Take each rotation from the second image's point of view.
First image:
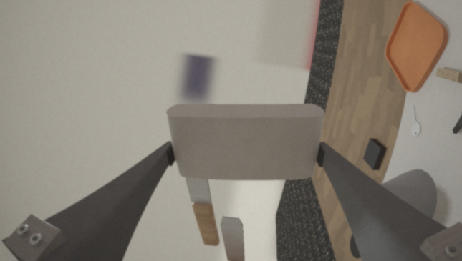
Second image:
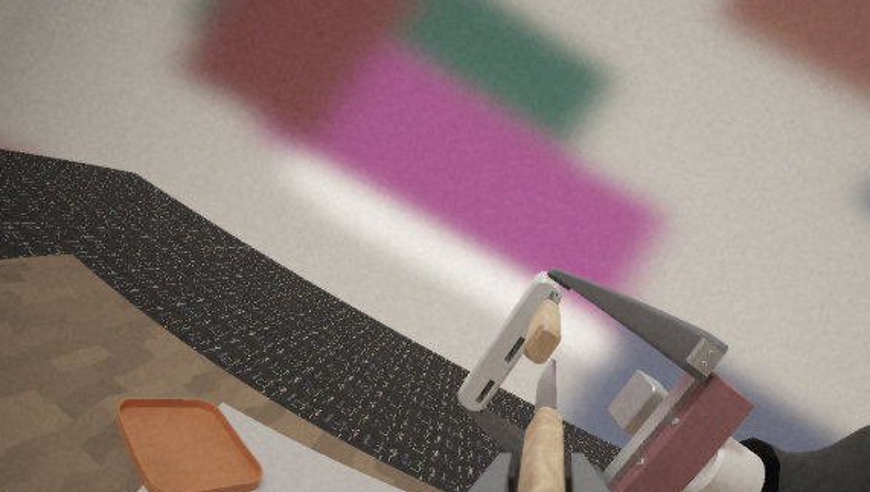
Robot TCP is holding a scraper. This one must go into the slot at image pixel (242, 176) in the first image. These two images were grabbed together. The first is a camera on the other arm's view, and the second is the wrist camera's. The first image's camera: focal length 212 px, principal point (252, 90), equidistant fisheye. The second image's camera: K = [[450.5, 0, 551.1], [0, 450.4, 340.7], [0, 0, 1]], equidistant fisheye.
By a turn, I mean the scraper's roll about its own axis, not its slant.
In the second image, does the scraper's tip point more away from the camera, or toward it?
away
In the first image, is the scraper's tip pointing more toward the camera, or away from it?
toward
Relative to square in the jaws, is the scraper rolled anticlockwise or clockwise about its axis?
clockwise
